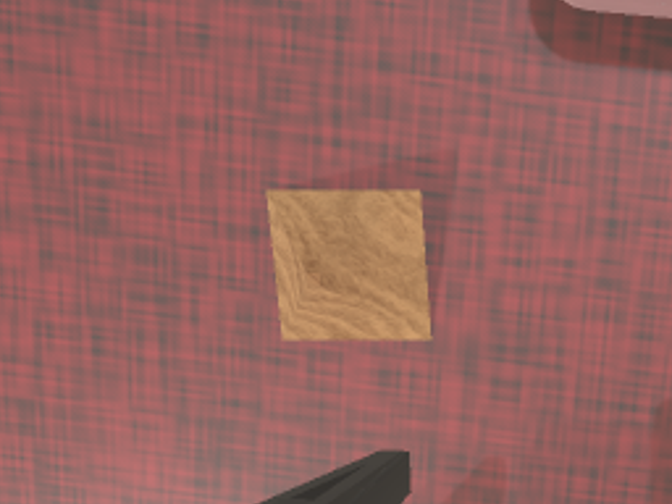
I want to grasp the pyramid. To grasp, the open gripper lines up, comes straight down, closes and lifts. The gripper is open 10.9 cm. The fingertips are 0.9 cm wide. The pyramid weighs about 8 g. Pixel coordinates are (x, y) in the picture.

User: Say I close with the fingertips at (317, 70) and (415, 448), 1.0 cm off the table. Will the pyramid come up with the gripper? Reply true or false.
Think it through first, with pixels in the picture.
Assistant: Way in: clear.
The fingers overlap it by 0.5 cm from their tips.
They meet a corner or a slope.
That's too steep for friction to hold.
Answer: false
